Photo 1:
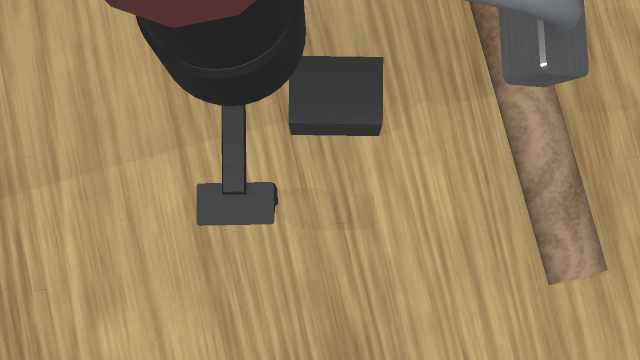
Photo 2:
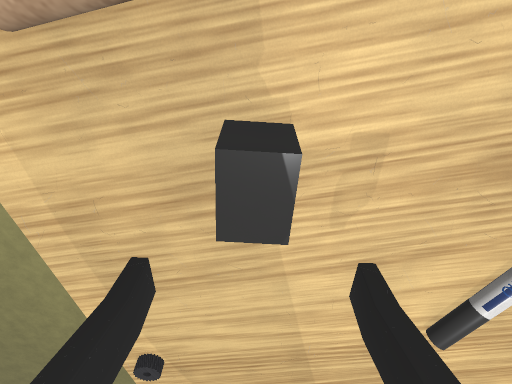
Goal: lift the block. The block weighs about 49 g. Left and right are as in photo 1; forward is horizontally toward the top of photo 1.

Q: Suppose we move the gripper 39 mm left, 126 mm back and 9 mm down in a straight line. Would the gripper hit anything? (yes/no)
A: no
